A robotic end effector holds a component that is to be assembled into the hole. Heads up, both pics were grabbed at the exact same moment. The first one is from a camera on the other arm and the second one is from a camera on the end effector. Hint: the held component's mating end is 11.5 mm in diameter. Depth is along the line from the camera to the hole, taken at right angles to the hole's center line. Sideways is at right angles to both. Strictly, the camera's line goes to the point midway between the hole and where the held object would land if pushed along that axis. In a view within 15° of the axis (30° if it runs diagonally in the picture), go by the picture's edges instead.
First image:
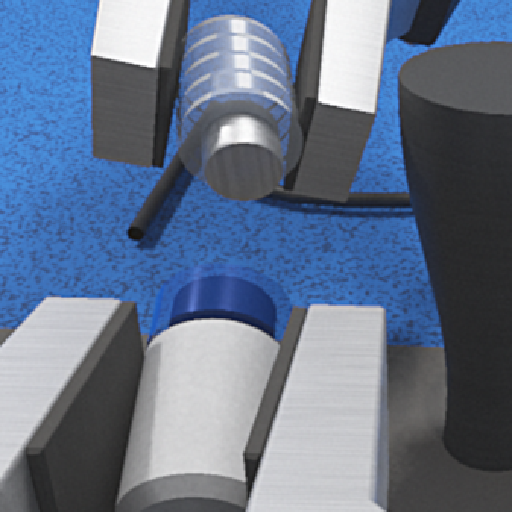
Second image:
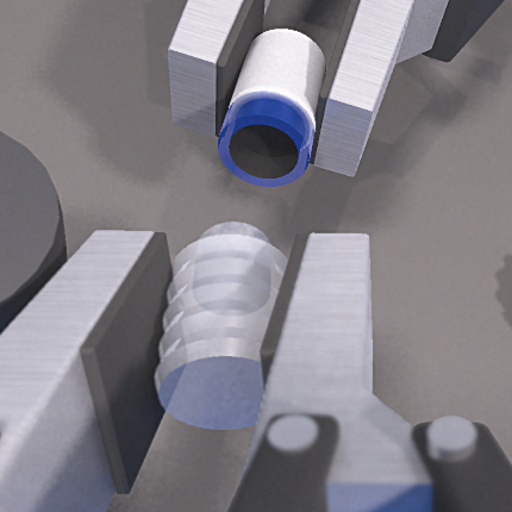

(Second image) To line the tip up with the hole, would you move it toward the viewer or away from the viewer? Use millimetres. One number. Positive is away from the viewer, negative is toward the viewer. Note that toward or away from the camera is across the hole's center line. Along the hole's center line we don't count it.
1.5
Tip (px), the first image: (243, 172)
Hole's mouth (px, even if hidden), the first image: (225, 311)
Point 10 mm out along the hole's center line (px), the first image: (231, 258)
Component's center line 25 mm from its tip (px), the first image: (233, 74)
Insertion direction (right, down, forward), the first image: [0.10, 0.72, -0.69]
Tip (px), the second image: (234, 246)
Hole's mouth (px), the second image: (263, 152)
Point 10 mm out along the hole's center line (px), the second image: (254, 186)
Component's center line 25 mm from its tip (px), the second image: (226, 372)
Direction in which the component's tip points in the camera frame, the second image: [-0.15, -0.69, 0.71]
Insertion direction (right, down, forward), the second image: [-0.01, -0.69, 0.72]
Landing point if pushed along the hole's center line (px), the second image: (261, 145)
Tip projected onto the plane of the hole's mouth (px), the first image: (228, 303)
